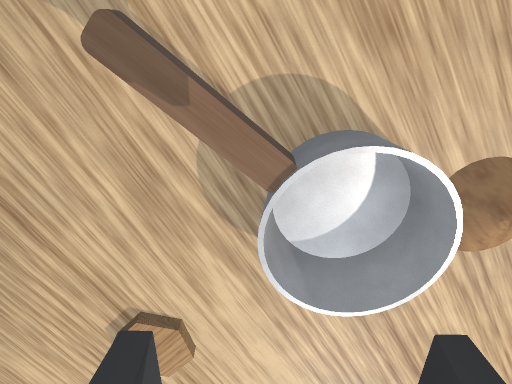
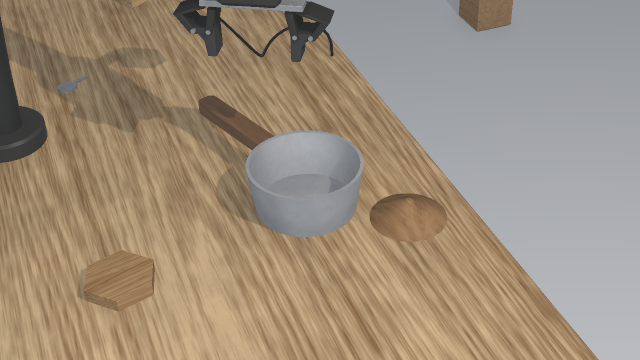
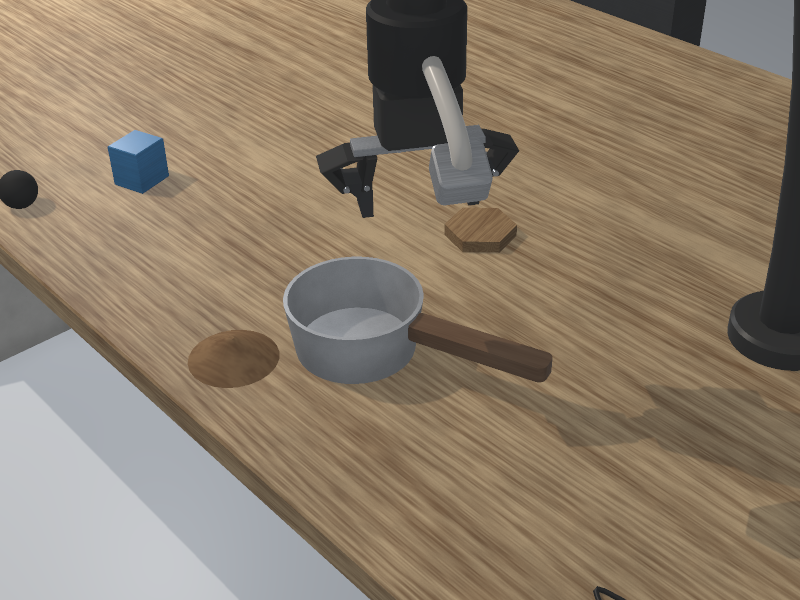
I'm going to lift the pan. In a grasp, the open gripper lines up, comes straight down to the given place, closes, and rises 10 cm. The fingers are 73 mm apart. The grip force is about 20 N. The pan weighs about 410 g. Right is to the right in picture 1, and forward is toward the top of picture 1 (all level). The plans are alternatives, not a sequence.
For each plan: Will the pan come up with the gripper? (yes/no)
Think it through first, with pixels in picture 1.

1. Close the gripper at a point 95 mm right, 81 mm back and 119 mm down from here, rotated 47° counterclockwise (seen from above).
Open fingertips: (367, 317) and (457, 258)
Their height above the table: 37 mm
Way in: clear.
The fingers overlap it by 16 mm from their tips.
They only catch its edge, so the first finger pushes it aside.
Answer: no

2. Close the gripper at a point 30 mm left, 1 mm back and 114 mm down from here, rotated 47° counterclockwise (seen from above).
Open fingertips: (181, 225) and (265, 142)
Their height above the table: 41 mm
Way in: a finger hits the pan at (250, 132).
Answer: no
